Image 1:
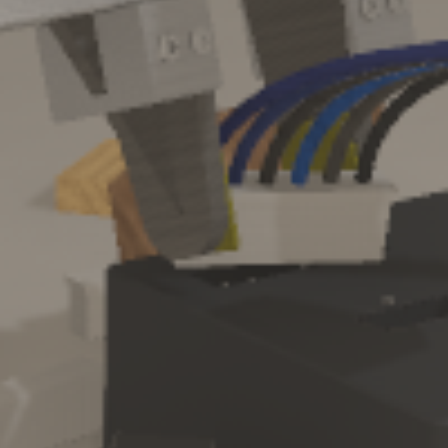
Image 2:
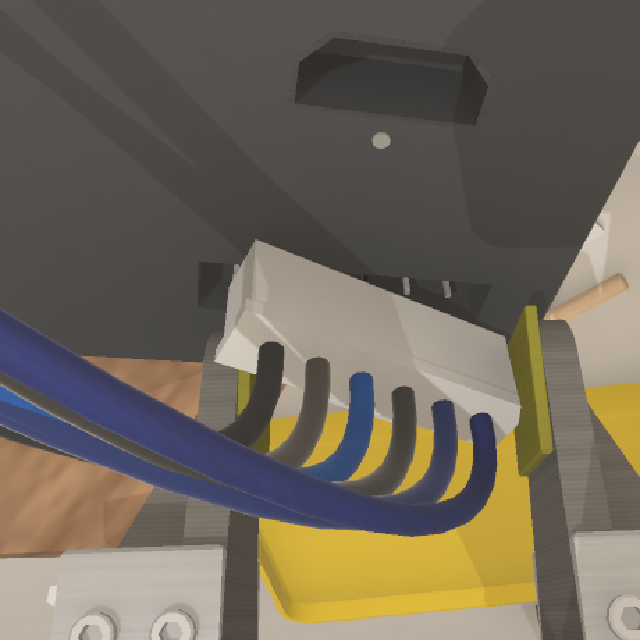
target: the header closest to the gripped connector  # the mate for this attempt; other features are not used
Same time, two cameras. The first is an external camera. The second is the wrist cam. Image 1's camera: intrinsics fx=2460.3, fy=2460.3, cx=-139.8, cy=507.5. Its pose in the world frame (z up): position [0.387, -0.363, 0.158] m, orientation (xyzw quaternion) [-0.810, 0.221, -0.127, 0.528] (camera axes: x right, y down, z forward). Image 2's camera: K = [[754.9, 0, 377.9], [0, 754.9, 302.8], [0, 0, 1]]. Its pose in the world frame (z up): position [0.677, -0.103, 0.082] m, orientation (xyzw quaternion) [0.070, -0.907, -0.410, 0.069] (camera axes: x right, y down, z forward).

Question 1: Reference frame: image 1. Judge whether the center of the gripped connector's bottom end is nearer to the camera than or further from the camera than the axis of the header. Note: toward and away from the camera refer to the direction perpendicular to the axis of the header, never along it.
nearer

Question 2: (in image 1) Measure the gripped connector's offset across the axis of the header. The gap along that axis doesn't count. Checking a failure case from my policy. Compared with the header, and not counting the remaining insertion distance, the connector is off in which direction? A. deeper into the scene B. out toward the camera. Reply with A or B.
B

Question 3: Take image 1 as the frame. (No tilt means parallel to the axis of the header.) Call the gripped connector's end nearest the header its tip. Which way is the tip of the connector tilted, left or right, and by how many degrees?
Left, 5 degrees

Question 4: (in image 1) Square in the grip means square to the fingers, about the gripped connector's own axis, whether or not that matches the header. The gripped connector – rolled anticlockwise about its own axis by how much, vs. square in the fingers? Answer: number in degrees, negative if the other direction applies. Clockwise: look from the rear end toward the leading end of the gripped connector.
-31

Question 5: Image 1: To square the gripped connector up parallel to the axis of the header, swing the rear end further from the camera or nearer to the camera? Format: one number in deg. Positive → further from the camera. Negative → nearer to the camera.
6

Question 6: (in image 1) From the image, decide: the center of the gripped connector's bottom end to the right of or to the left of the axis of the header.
left

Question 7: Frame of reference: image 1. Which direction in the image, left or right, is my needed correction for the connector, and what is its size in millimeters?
Right, 3.6 mm

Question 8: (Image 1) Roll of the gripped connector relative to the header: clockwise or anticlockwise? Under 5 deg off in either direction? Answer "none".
clockwise

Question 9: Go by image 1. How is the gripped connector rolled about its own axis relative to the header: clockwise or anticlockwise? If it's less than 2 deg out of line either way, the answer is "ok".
clockwise
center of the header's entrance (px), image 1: (291, 261)
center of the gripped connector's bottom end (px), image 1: (271, 254)
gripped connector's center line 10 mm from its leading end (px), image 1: (279, 204)
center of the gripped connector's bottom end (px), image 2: (373, 311)
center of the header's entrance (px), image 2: (345, 296)
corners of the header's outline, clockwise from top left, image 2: (198, 261), (491, 284), (473, 326), (197, 308)
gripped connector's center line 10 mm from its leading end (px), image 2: (379, 362)
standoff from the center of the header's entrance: 1.7 mm
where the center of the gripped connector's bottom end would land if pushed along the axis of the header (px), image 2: (372, 301)
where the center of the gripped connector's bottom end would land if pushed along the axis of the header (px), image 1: (271, 263)

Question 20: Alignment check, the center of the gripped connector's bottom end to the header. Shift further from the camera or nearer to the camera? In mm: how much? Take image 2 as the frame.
1.6 mm nearer

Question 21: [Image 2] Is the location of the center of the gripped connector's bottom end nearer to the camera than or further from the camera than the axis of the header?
further

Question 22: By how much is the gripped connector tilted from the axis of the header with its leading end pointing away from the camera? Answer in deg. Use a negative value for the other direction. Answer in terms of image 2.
8

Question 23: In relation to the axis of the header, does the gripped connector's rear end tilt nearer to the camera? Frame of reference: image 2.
yes
